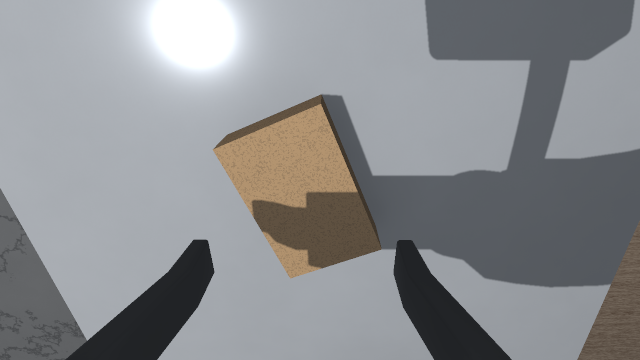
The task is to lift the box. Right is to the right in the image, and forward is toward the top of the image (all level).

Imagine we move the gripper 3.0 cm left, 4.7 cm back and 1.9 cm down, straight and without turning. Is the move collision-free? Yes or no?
Yes
